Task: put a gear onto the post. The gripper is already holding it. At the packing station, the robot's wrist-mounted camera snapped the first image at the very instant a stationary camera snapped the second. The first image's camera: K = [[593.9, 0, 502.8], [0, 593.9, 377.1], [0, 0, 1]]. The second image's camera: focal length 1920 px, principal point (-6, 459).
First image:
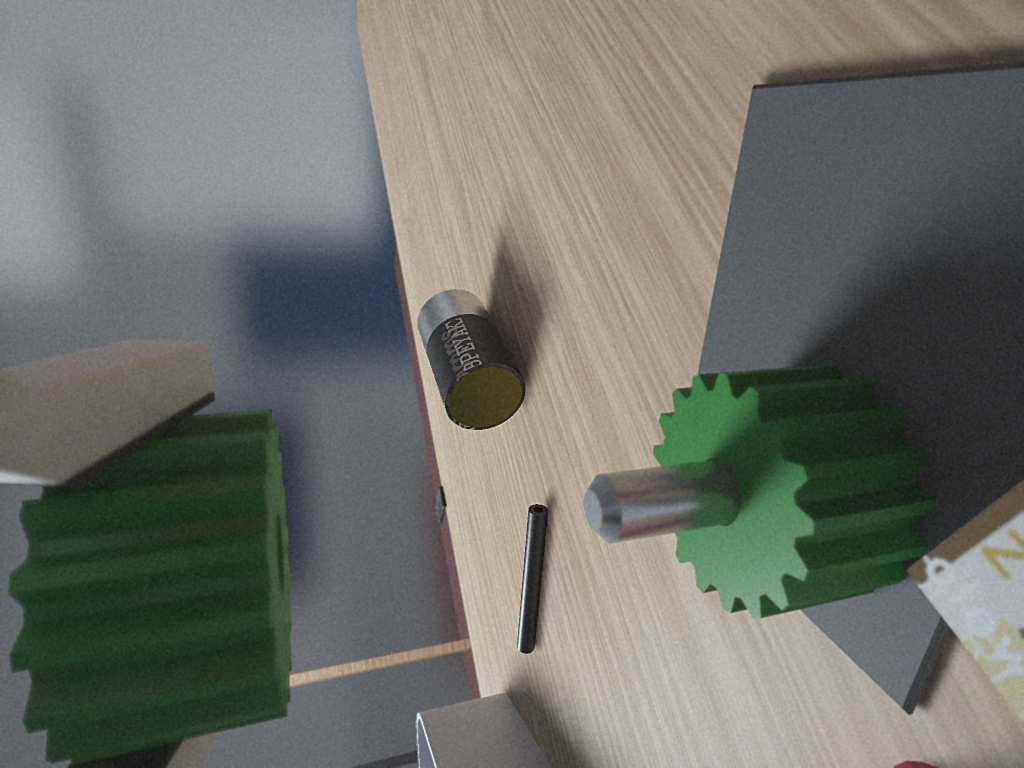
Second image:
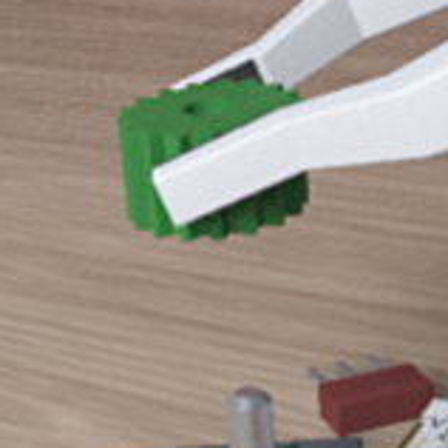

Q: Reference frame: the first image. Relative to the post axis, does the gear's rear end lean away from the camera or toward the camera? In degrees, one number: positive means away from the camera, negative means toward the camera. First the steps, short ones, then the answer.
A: If it were straight, the gear would be seen about 94° from end-on
It's seen about 94° from end-on
Its rear end leans 94 - 94 = 0°
=> 0
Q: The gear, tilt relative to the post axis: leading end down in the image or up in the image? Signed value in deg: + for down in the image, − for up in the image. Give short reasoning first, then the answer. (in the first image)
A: Leading end at (280, 553)
20 mm back along its center line: (93, 580)
If it were straight, that would be at (93, 580)
The difference has a component of 0.0 px up in the image
At about 9.16 px/mm, that's 0.0 / 9.16 = 0.0 mm
Its rear end leans asin(0.0 / 20) = 0° that way
=> 0
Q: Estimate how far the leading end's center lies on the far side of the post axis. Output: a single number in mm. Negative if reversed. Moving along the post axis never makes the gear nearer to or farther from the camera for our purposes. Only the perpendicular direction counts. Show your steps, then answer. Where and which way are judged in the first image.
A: The first image: leading end at (280, 553), post at (592, 510)
The second image: leading end at (217, 208), post at (247, 391)
Let g be the gap along the axis, d the offset away from the first image's camera, and s the offset downward in the first image
s ≈ -0.3 mm
In the first image it looks 38.8 mm out along the axis: 0.91 g + 0.41 d = 38.8
In the second image it looks -2.7 mm across the axis (right is positive): -0.83 d + 0.56 s = -2.7
Solving: g = 41.3 mm, d = 3.1 mm
=> 3.1
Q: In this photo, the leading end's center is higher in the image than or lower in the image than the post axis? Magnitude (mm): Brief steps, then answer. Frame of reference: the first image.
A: Leading end at (280, 553), post at (592, 510)
Gap along the axis ≈ 41.2 mm
Pushed straight on, it lands at (583, 509)
Its miss has a component of 2.4 px up in the image
Scale that way ≈ 7.22 px/mm
Offset = 2.4 / 7.22 = 0.3 mm
=> 0.3 mm higher
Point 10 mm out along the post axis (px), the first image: (525, 520)
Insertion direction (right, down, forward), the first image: [0.95, -0.07, 0.30]
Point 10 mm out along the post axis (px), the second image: (243, 347)
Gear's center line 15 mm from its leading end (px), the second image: (211, 135)
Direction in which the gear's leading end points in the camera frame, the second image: [0.14, 0.88, 0.45]
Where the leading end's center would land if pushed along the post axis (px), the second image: (234, 396)
